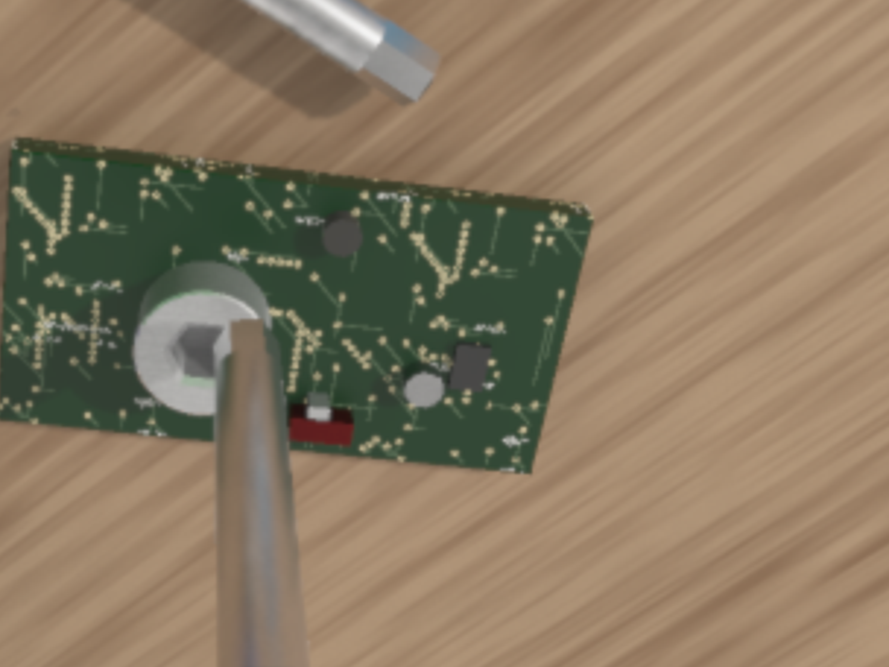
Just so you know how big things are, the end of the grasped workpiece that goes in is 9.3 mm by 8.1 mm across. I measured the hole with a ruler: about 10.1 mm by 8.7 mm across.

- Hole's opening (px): [202, 355]
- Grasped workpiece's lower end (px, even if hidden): [246, 342]
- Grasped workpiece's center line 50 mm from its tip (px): [257, 560]
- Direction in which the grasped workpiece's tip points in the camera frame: [-0.04, -0.48, 0.88]
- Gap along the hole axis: 10.5 mm
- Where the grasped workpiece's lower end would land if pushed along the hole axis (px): [246, 312]
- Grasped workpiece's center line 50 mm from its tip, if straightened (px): [247, 539]
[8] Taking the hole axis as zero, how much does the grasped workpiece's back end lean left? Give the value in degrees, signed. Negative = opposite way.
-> -1
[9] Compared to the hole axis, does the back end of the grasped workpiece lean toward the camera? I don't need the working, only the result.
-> No
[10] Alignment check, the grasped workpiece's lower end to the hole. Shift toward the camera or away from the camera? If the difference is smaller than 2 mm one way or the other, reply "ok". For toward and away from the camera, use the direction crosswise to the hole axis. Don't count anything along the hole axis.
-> Away
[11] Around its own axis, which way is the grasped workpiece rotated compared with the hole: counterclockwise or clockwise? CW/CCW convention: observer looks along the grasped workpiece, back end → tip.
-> Counterclockwise
